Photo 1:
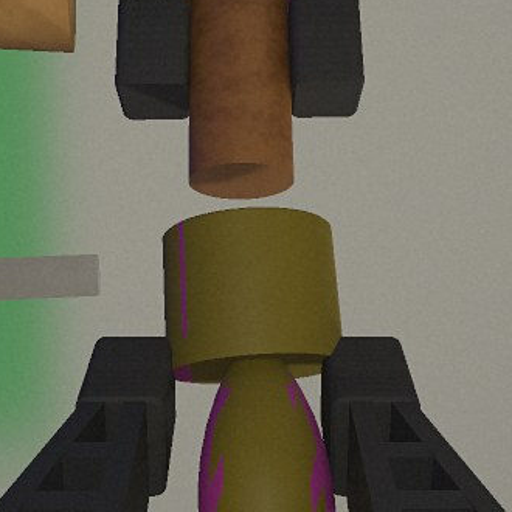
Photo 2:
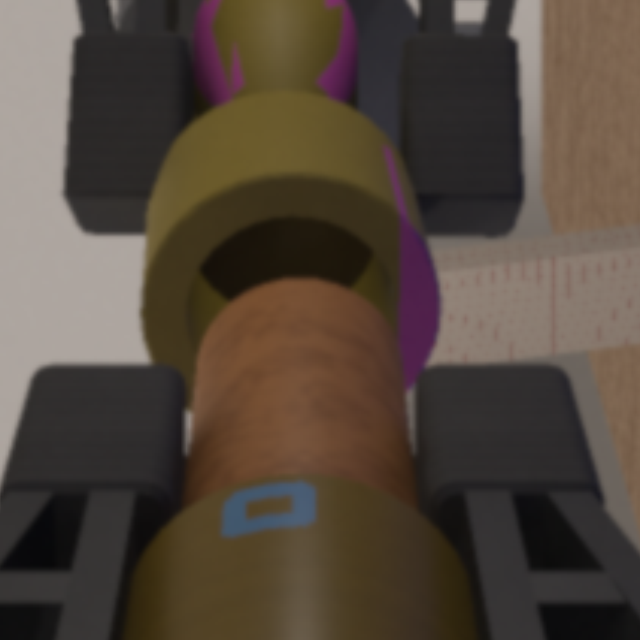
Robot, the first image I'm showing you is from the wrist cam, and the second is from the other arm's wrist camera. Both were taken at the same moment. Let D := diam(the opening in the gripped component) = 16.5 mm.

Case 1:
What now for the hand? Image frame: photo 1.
Tilt the gripped component's rear end 3 deg to the left, pivoting on its leading end. Shift the gripped component 0.7 mm to the left and 0.8 mm further from the camera. Then slide it straight on.
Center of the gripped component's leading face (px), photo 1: [246, 233]
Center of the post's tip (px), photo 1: [241, 182]
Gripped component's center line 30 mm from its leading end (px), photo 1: [262, 459]
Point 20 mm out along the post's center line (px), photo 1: [243, 320]
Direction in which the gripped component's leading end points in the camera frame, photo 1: [-0.07, -0.92, 0.39]
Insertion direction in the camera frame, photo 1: [-0.02, -0.92, 0.39]
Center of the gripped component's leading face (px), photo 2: [291, 313]
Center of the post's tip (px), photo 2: [300, 372]
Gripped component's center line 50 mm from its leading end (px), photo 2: [270, 96]
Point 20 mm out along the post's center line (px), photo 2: [300, 257]
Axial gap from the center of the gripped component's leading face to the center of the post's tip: 8.0 mm
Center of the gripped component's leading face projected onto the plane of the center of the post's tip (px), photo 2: [290, 362]
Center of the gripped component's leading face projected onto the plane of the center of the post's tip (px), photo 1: [246, 180]

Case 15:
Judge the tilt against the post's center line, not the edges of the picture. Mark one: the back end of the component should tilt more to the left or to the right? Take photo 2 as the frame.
right
